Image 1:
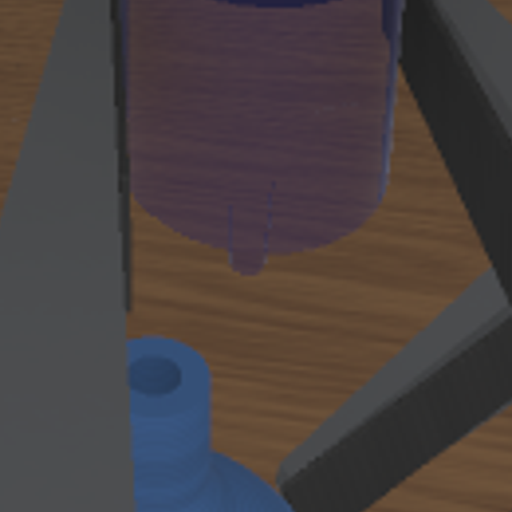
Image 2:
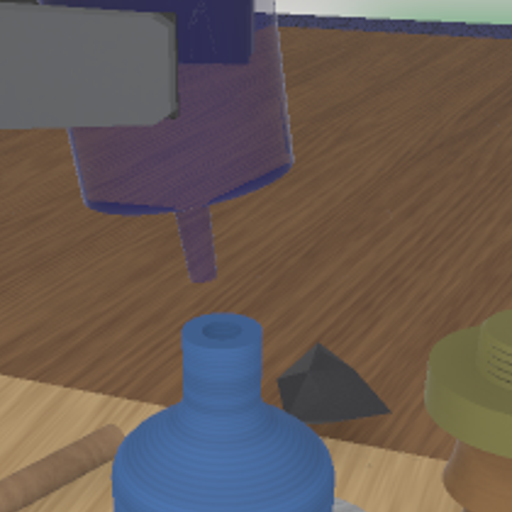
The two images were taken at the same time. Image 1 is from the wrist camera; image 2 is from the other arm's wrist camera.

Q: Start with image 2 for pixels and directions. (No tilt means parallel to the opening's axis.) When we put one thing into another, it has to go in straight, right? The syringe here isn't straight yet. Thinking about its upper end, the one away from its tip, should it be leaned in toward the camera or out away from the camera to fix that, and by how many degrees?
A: In toward the camera, 2 degrees.
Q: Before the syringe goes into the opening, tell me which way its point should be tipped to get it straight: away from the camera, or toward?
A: Away
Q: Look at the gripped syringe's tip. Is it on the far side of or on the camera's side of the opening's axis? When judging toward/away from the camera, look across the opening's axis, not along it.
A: camera's side
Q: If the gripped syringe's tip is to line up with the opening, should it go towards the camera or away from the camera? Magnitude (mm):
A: away, 8 mm
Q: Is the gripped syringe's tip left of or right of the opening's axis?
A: left
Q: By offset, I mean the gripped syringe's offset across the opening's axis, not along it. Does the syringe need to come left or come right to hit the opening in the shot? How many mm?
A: Right, 2 mm
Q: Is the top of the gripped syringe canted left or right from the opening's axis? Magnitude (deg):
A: left, 9 degrees
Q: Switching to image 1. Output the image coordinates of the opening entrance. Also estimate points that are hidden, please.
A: x=153, y=375
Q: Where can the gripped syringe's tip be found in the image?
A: x=246, y=262
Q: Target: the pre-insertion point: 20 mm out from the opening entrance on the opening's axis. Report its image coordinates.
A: x=151, y=176
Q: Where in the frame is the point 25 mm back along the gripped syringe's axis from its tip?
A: x=257, y=26
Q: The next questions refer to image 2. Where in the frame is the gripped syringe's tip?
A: x=203, y=277
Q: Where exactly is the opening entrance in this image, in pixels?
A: x=221, y=330
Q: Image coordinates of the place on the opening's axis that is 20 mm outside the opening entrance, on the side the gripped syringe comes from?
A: x=221, y=179
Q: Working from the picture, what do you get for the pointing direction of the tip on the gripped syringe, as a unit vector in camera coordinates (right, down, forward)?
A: [0.20, 0.87, 0.45]
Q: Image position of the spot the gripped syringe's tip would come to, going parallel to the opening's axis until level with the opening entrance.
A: x=204, y=361
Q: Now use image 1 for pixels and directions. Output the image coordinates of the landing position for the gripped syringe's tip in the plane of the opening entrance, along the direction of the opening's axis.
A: x=246, y=370
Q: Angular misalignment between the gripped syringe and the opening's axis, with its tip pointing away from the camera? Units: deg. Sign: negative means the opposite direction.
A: 9
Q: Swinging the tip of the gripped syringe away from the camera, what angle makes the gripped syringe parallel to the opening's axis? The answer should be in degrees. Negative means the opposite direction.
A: -9
